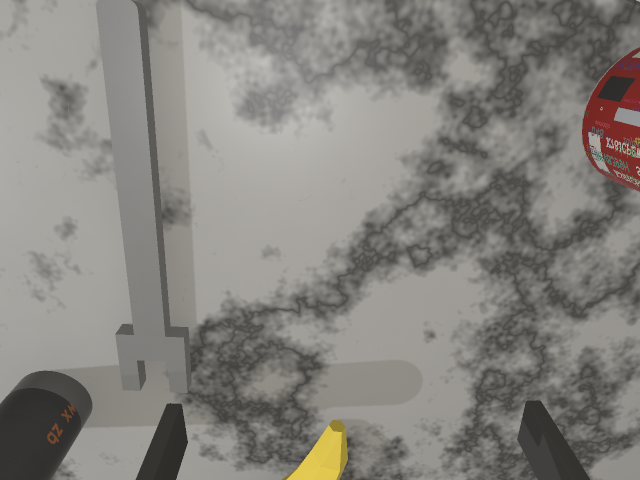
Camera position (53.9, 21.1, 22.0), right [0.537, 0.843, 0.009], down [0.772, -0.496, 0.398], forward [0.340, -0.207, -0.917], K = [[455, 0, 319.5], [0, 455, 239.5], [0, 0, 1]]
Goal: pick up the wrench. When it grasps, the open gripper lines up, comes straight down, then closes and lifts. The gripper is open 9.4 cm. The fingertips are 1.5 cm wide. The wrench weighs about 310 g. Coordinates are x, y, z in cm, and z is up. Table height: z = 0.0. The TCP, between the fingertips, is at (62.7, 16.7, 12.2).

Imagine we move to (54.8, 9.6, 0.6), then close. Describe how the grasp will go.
It's held firmly, and lifts cleanly.
